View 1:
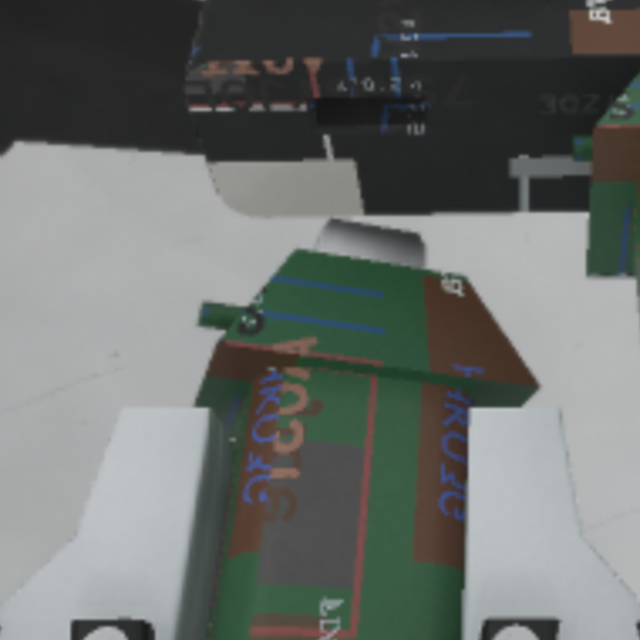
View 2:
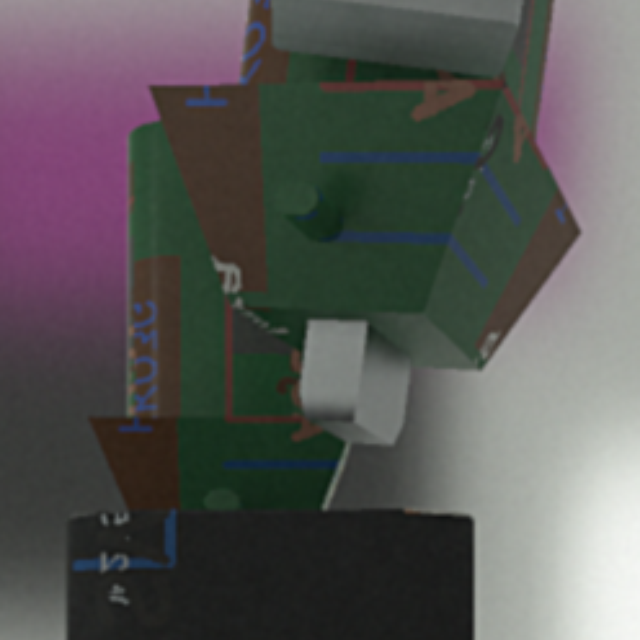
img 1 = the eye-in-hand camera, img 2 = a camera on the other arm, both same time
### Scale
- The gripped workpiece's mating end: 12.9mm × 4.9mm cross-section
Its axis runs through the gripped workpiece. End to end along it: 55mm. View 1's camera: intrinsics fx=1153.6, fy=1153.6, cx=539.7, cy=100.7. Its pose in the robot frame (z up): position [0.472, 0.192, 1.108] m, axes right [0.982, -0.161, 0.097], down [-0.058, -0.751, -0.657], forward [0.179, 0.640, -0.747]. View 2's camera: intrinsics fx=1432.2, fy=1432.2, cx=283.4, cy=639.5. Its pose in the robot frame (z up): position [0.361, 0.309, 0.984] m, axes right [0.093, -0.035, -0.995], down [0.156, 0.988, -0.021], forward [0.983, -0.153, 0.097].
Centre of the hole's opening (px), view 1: (370, 115)
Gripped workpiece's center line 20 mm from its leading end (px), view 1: (356, 391)
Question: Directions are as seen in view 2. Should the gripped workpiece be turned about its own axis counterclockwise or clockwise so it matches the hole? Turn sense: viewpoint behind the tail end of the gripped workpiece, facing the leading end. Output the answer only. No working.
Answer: Counterclockwise
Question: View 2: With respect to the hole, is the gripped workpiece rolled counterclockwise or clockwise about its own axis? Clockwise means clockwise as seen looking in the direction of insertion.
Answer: Clockwise
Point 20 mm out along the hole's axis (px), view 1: (357, 253)
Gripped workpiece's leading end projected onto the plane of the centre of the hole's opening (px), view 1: (375, 177)
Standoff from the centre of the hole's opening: 8.7 mm
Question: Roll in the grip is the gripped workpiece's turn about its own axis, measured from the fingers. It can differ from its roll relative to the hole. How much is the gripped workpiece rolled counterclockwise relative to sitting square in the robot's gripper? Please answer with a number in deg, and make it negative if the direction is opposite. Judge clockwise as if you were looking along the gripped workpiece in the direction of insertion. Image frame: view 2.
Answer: -20
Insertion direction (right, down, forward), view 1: [-0.03, -0.73, 0.68]
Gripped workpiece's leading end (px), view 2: (350, 432)
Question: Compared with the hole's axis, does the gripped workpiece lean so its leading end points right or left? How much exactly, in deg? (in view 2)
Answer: 8° left
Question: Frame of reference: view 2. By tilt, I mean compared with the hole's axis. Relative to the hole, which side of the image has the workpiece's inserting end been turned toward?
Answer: Left
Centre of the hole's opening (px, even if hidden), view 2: (209, 537)
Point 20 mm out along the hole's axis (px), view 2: (208, 298)
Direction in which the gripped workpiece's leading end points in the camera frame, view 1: [0.00, -0.82, 0.57]
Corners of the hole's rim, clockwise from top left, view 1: (312, 102), (423, 100), (426, 128), (317, 130)
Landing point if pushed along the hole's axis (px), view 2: (351, 536)
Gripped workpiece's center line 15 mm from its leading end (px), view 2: (373, 253)
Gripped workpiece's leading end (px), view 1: (371, 233)
